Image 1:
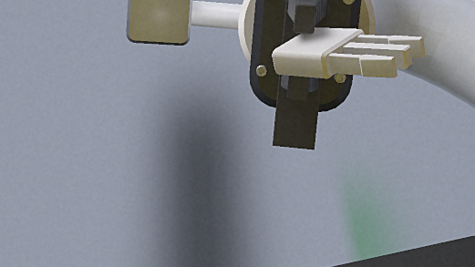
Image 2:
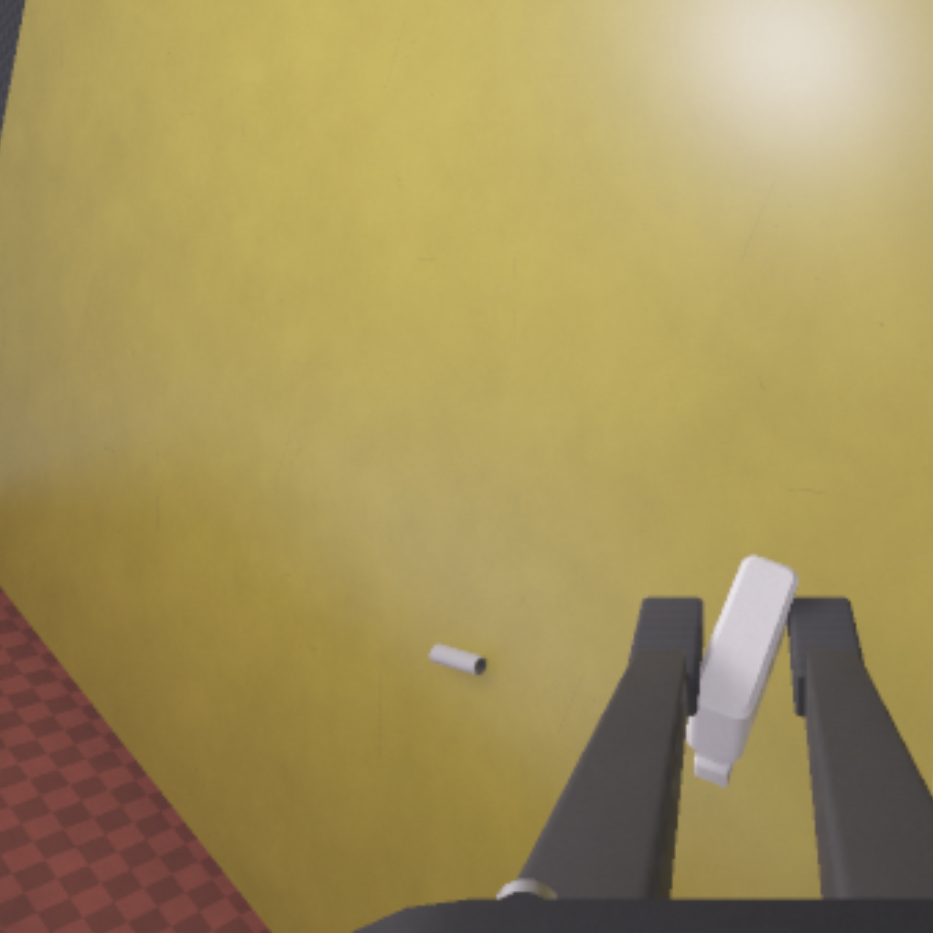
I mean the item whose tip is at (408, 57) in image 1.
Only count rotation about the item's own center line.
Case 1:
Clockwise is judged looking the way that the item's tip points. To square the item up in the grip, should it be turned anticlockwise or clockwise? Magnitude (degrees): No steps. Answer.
19.9° anticlockwise

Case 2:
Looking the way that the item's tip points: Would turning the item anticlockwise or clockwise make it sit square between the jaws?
Anticlockwise

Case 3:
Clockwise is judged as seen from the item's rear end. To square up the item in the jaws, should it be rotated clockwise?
No
